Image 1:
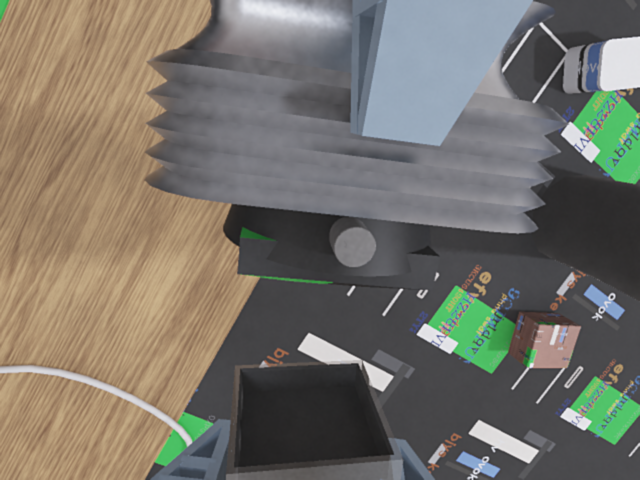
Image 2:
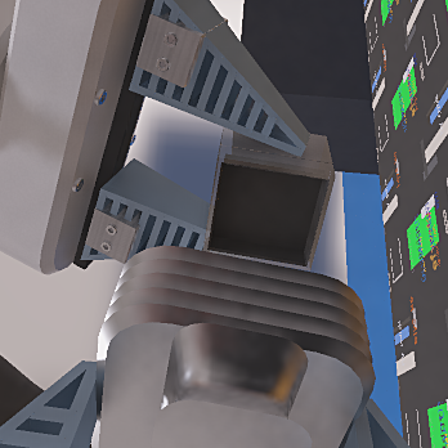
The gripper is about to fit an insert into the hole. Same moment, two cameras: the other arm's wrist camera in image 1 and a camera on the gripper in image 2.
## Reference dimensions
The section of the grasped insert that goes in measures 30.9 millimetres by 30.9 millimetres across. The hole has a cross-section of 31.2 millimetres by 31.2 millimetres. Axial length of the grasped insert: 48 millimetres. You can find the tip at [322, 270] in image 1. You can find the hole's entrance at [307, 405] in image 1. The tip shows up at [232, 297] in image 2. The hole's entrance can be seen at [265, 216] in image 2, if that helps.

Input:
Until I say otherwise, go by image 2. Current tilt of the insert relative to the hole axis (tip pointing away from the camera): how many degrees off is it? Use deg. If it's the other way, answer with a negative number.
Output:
-5.2
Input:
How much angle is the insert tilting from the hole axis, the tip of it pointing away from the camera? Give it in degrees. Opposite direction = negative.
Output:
-5.2
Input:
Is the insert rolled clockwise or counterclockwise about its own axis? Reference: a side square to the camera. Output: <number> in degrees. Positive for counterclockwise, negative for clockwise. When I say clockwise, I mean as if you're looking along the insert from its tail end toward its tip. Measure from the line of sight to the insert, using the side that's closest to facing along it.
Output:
-5.7
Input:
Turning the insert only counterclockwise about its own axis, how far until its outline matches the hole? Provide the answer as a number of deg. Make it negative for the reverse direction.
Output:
1.8
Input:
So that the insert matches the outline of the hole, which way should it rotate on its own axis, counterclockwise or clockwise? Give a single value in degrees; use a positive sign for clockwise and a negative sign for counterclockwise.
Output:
-1.8
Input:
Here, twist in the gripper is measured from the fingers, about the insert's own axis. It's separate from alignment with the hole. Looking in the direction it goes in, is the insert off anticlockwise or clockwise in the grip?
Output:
clockwise
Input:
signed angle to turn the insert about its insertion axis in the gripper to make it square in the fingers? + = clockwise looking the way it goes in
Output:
-5.8°
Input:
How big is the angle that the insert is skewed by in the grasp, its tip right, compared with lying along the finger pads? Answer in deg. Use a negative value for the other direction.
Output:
0.0
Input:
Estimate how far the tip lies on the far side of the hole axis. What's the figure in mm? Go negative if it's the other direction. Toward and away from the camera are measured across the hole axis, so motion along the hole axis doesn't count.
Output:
-0.2
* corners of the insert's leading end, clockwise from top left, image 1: [288, 256], [348, 261], [361, 286], [291, 281]
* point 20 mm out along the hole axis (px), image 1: [310, 331]
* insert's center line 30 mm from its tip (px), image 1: [346, 109]
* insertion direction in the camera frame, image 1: [-0.04, 0.95, 0.30]
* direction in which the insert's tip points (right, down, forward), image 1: [-0.14, 0.95, 0.29]
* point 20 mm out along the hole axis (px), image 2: [265, 256]
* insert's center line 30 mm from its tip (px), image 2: [220, 410]
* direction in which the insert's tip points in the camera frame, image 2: [0.10, -0.50, 0.86]
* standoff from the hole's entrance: 37.7 mm
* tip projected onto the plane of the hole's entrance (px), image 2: [240, 214]
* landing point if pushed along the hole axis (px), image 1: [314, 429]
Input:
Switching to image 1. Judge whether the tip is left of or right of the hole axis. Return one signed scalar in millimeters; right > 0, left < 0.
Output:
2.0
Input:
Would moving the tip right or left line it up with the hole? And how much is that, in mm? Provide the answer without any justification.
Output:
left, 2.0 mm
